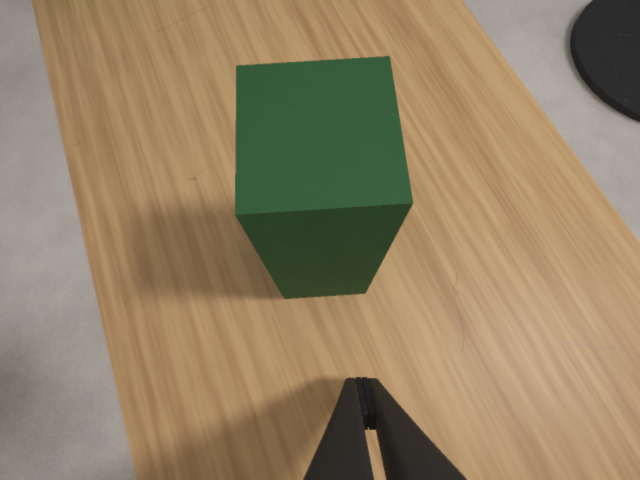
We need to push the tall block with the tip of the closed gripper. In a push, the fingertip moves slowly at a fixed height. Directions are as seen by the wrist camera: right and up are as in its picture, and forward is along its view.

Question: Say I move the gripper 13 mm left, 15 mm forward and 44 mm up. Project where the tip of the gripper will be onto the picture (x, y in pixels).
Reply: [322, 252]

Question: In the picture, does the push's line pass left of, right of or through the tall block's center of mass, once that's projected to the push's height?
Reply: Through it

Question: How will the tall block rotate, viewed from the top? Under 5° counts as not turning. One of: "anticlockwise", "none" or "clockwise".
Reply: none
